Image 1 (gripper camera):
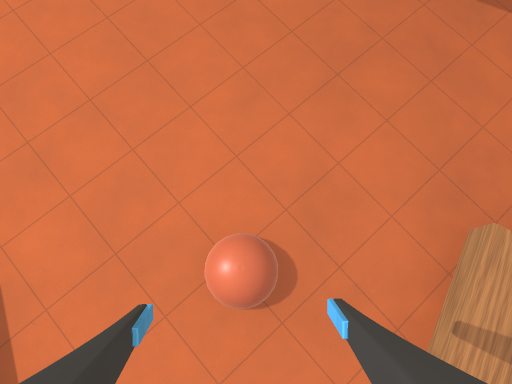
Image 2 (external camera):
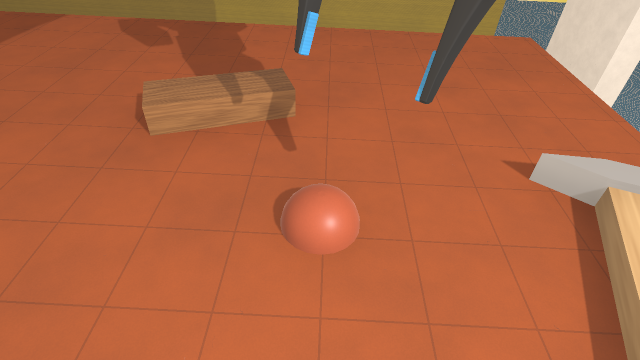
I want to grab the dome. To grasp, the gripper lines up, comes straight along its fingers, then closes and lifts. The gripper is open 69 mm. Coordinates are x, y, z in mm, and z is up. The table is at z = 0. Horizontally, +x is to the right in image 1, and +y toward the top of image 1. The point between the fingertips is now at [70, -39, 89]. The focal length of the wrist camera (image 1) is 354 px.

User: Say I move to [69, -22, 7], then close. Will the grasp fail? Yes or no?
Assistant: No

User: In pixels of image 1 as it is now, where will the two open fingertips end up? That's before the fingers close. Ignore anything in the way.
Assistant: [186, 277] and [295, 274]

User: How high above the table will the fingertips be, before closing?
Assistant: 7 mm
